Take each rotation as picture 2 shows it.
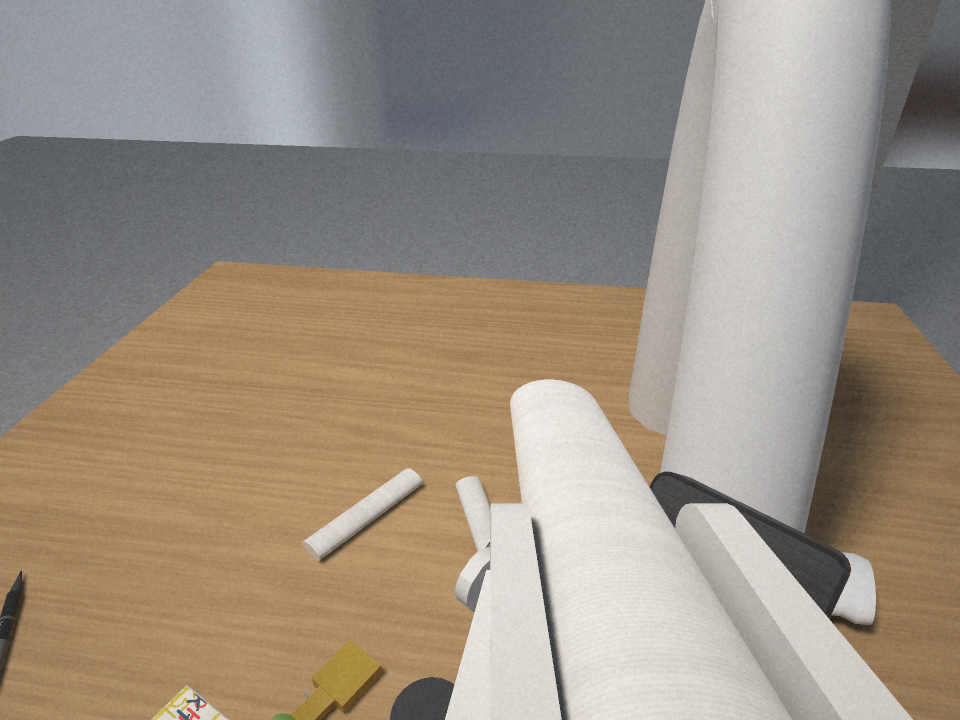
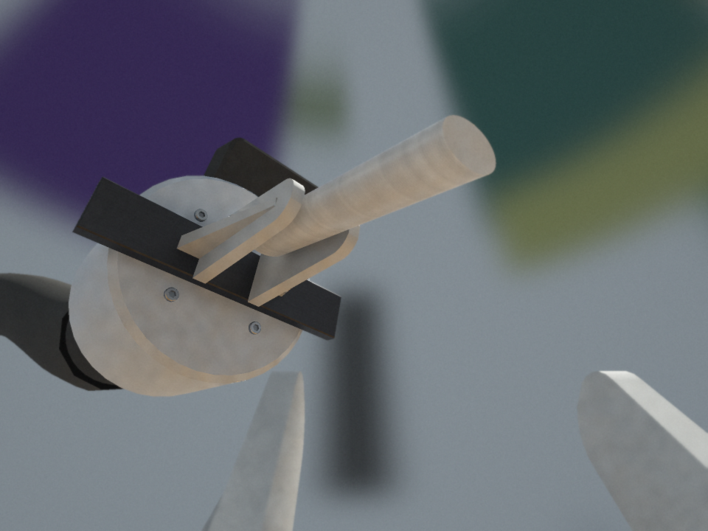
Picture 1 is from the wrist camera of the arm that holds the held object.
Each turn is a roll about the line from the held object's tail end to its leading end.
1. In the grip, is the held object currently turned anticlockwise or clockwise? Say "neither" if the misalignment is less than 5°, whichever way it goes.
Anticlockwise
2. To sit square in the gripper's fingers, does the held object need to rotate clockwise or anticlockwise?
Clockwise
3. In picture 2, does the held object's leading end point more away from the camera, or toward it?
Toward
